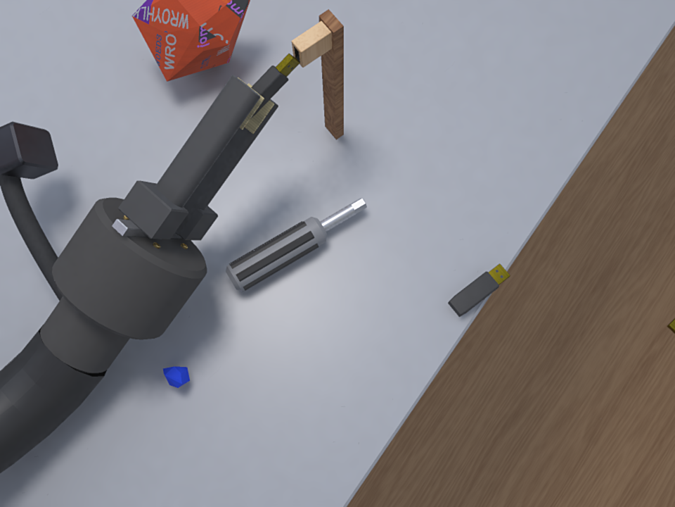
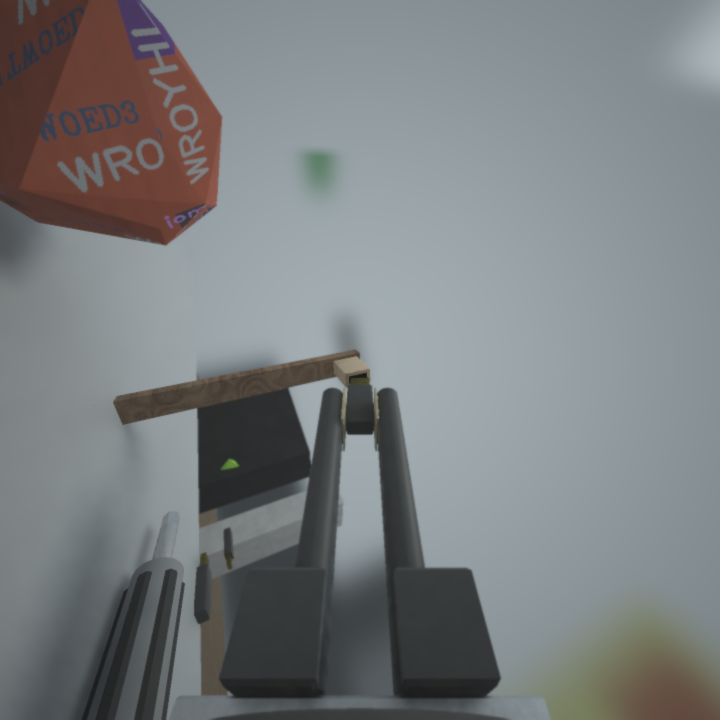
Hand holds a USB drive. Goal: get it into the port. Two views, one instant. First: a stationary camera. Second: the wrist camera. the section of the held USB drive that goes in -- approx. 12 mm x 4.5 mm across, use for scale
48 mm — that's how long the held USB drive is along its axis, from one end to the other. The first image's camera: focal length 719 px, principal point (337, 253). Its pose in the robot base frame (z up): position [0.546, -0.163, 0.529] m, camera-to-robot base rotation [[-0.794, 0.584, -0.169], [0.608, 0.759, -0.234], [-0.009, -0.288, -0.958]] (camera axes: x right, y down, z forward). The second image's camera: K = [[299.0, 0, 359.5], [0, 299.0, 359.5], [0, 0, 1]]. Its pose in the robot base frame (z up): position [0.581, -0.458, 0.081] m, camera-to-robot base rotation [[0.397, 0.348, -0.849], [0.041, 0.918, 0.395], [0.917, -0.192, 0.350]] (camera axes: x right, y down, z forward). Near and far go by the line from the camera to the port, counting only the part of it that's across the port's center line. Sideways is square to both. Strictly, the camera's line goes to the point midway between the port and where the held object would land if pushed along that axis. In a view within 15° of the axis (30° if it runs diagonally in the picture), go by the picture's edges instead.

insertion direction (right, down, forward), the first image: [0.79, -0.58, 0.17]
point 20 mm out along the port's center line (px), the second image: (371, 391)
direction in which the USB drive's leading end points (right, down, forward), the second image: [0.00, -0.42, 0.91]
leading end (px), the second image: (359, 380)
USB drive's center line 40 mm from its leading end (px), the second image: (359, 418)
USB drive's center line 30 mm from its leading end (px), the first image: (260, 93)
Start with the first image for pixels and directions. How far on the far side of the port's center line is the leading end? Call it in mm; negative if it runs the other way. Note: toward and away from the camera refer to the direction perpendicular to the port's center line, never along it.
-0.6
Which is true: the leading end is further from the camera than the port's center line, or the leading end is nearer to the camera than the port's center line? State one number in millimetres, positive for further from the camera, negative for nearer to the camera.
-0.6
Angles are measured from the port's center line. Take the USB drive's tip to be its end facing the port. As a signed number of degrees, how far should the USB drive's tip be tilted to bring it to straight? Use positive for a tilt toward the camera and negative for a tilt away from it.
-20°
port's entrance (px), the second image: (358, 378)
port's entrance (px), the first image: (297, 54)
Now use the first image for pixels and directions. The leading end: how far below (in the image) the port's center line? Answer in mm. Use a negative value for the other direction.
+0.8
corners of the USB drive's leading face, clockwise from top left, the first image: (288, 52), (295, 57), (300, 63), (293, 57)
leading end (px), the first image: (294, 57)
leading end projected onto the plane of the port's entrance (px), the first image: (298, 55)
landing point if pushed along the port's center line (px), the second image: (358, 379)
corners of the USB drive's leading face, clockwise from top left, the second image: (350, 377), (369, 377), (369, 384), (350, 384)
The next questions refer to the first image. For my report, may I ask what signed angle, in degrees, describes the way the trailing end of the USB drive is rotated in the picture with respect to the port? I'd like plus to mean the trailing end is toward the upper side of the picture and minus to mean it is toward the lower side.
-12°
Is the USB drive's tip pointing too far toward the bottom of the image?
No
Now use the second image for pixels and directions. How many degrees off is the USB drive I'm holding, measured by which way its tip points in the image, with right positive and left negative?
20°
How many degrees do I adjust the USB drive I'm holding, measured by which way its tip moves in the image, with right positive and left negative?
-20°
